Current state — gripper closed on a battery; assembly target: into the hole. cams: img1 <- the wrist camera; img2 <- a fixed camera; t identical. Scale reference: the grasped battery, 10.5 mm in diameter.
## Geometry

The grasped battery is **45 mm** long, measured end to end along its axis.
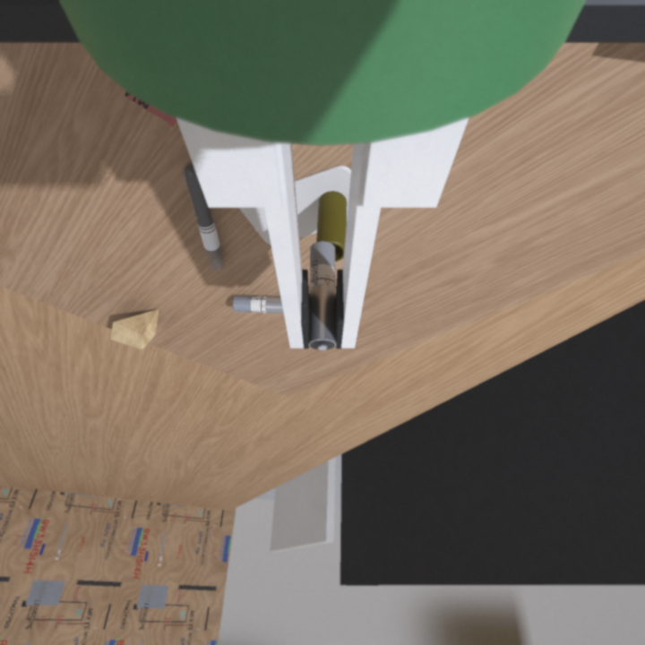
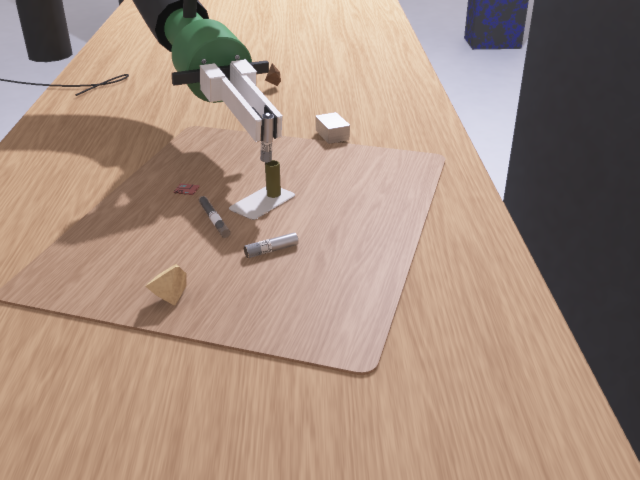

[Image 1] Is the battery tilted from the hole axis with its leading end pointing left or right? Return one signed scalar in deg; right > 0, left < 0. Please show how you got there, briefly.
Leading end at (322, 248)
30 mm back along its center line: (322, 312)
If it were straight, that would be at (319, 306)
The difference has a component of 2.9 px right
At about 2.59 px/mm, that's 2.9 / 2.59 = 1.1 mm
Its rear end leans asin(1.1 / 30) = 2° that way, so its leading end points left
Final answer: -2
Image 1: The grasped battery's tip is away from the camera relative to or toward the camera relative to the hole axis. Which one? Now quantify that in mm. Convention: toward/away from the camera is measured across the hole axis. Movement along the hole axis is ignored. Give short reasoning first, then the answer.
Image 1: leading end at (322, 248), hole at (331, 252)
Image 2: leading end at (266, 159), hole at (272, 163)
Let g be the gap along the axis, d the offset away from image 1's camera, and s the offset to the right in image 1
s ≈ -3.7 mm
In image 1 it looks -1.8 mm out along the axis: 0.74 g + 0.67 d + 0.01 s = -1.8
In image 2 it looks 3.4 mm out along the axis: 0.9 g - 0.41 d + 0.16 s = 3.4
Solving: g = 2.2 mm, d = -5.0 mm
Final answer: Toward, 5.0 mm
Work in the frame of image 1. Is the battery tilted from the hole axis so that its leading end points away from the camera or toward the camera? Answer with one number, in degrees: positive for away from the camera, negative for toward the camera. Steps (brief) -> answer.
If it were straight, the battery would be seen about 48° from end-on
It's seen about 55° from end-on
Its rear end leans 55 - 48 = 7° away from the camera, so its leading end points toward the camera
Final answer: -7
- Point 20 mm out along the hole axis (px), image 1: (329, 289)
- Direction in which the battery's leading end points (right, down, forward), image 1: [0.00, -0.91, 0.42]
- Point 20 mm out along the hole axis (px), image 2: (271, 142)
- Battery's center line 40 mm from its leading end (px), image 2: (267, 119)
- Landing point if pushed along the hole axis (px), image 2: (266, 161)
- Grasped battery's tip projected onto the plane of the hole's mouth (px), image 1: (322, 244)
